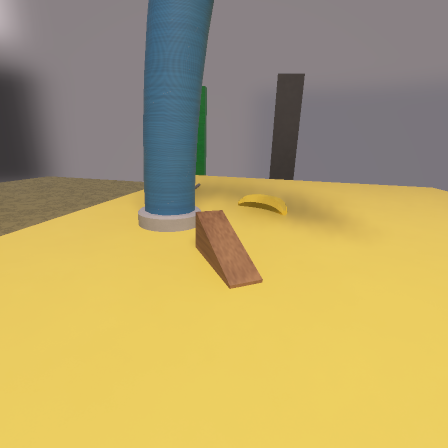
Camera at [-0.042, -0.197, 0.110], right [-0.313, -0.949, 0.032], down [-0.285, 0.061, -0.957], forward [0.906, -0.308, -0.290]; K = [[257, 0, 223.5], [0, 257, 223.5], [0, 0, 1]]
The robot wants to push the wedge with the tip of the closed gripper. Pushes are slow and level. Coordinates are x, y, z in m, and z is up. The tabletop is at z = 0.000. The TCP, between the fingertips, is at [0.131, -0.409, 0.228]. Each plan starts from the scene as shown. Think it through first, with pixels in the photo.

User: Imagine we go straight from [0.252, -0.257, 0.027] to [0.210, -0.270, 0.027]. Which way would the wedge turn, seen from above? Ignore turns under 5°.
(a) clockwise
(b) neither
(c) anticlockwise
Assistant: Center of mass: [219, 244]
Path: [192, 217] to [212, 226]
Looking along the push, its line passes 0.004 m left of the center of mass.
That leaves almost no lever to turn it.
Answer: b

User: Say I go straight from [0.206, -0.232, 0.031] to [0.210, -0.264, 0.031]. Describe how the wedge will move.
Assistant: Center of mass: [219, 244]
Path: [177, 226] to [207, 223]
Looking along the push, its line passes 0.020 m left of the center of mass.
Pushing on the left turns it clockwise.
Answer: It slides, and turns clockwise by about 15° (seen from above).

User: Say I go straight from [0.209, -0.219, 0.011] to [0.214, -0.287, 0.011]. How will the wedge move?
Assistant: Center of mass: [219, 244]
Path: [165, 245] to [225, 238]
Looking along the push, its line passes 0.022 m left of the center of mass.
Pushing on the left turns it clockwise.
Answer: It slides, and turns clockwise by about 35° (seen from above).
